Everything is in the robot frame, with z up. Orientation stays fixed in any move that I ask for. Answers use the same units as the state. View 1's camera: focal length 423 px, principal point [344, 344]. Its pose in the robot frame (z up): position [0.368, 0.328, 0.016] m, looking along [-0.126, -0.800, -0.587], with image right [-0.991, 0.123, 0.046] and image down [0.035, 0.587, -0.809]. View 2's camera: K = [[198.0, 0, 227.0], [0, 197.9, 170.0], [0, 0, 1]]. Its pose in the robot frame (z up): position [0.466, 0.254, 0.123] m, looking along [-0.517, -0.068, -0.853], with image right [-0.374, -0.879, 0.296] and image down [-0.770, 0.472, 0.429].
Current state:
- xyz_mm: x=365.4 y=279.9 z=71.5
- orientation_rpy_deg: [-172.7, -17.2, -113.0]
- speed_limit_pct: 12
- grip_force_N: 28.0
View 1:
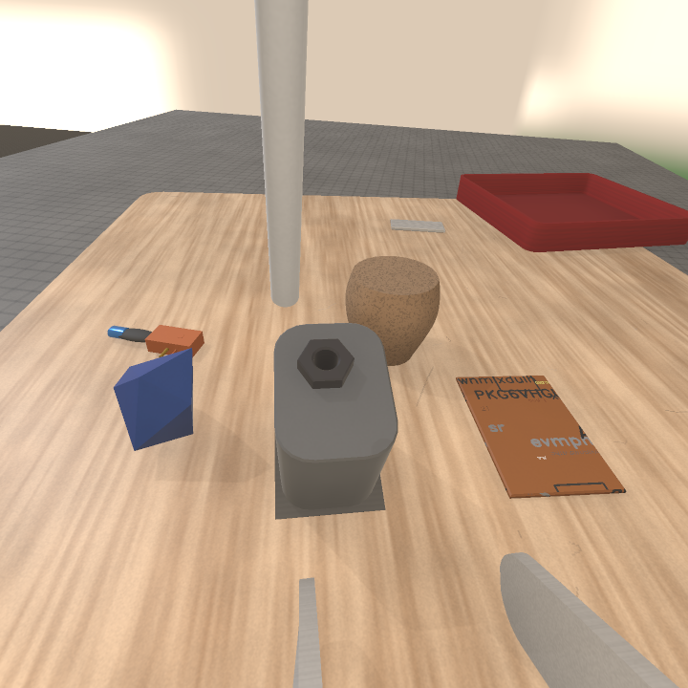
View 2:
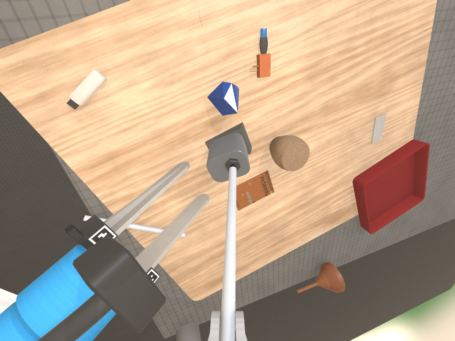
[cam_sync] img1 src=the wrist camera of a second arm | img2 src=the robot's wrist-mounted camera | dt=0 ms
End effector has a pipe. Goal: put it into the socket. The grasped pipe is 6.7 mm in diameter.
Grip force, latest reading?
28.0 N
